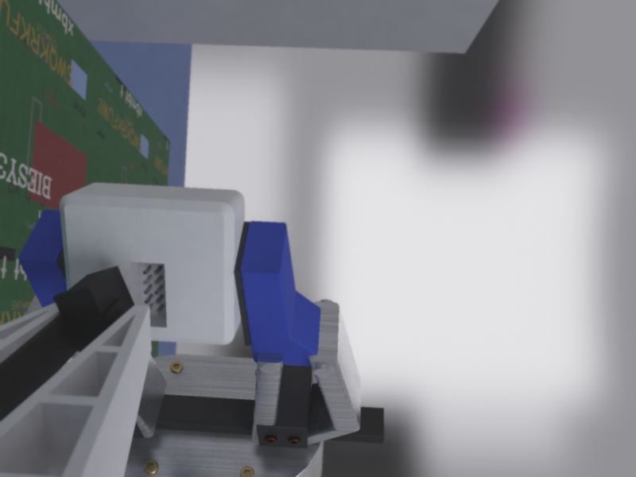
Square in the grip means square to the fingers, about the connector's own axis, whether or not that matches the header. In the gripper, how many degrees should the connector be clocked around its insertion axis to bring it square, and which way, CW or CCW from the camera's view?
20° CW
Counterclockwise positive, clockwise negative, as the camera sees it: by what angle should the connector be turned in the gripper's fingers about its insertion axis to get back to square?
-20°
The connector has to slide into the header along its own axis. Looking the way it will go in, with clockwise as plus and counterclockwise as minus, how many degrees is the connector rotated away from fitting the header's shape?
-20°
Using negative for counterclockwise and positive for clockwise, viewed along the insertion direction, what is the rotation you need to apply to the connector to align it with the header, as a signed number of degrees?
+20°
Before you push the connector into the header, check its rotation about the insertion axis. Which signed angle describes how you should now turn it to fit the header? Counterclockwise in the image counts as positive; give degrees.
-20°
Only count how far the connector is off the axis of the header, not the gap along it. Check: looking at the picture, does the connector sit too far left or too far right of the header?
Too far left
